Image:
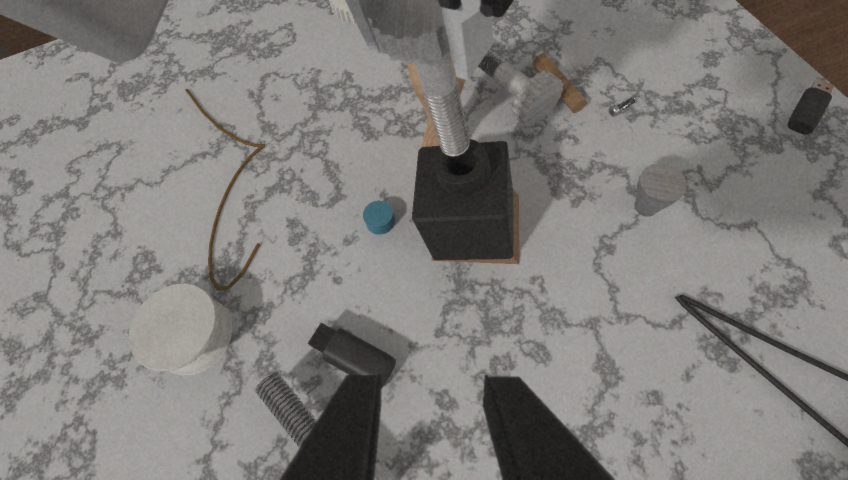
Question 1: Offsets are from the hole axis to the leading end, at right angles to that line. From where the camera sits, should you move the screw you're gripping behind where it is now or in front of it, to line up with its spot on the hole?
In front
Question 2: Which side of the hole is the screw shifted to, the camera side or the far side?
The far side, 5 mm.
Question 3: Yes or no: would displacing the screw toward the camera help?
Yes
